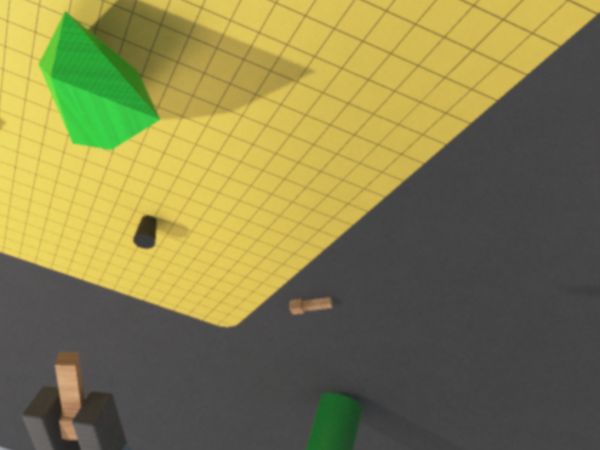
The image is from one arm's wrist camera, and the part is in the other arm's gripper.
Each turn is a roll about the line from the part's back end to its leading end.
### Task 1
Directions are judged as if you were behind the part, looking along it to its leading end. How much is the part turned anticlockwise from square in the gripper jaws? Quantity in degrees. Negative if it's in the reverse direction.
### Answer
-16

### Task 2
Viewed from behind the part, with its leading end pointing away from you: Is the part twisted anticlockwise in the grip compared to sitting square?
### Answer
No

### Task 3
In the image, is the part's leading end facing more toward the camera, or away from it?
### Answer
Toward

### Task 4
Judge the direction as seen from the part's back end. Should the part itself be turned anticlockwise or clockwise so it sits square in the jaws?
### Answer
Anticlockwise

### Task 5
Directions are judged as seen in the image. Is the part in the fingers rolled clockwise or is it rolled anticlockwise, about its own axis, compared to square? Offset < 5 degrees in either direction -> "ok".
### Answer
Anticlockwise
